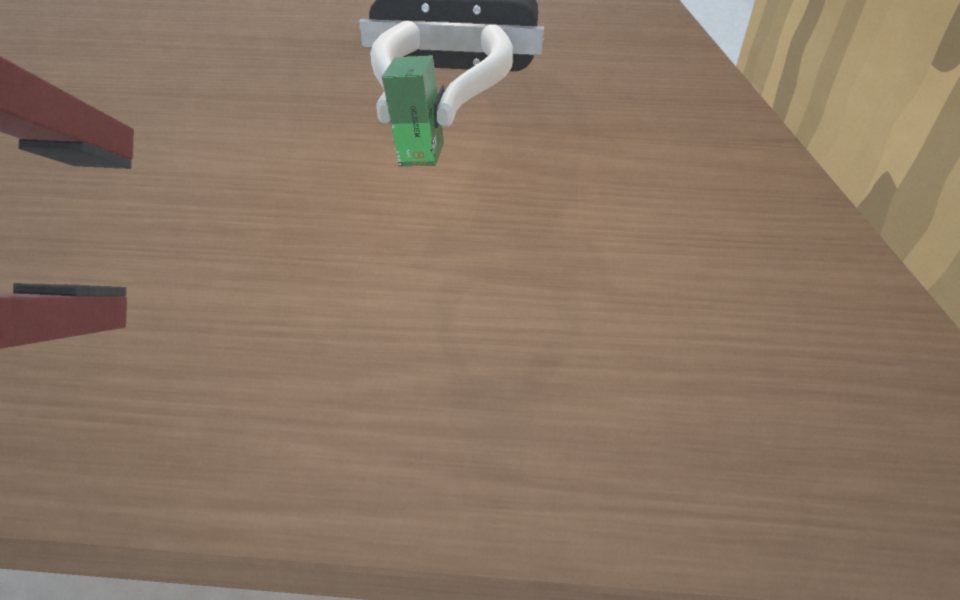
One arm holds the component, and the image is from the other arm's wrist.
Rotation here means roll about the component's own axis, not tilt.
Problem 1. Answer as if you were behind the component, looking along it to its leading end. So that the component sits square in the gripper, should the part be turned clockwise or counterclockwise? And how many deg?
5° counterclockwise
